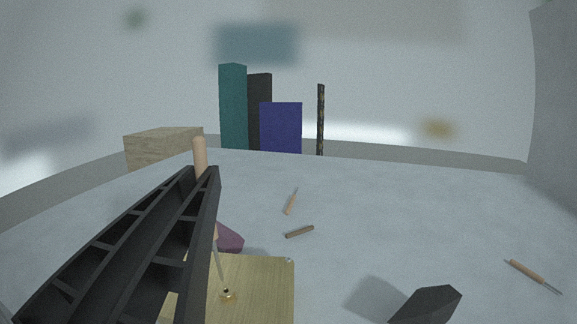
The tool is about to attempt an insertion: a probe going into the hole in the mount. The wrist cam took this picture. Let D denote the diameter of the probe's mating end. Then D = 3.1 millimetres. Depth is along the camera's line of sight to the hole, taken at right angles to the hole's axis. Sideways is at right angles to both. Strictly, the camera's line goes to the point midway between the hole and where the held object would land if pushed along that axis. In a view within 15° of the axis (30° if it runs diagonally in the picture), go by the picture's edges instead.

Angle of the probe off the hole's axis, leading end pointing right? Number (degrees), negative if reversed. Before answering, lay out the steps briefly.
Leading end at (222,282)
50 mm back along its center line: (210,225)
If it were straight, that would be at (209,226)
The difference has a component of 0.3 px right
At about 1.62 px/mm, that's 0.3 / 1.62 = 0.2 mm
Its top leans asin(0.2 / 50) = 0° that way
Answer: 0
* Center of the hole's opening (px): (226,290)
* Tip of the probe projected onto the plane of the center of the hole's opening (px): (225,290)
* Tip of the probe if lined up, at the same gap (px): (223,281)
